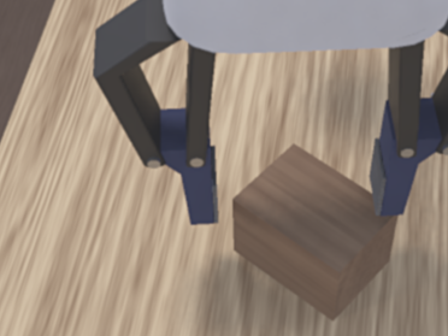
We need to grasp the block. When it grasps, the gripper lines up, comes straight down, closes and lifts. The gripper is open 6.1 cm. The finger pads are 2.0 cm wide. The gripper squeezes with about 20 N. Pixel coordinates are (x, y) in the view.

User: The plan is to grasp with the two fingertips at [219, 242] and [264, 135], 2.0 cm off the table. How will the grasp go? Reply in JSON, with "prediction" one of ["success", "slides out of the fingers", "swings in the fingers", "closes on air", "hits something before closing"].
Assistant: {"prediction": "slides out of the fingers"}
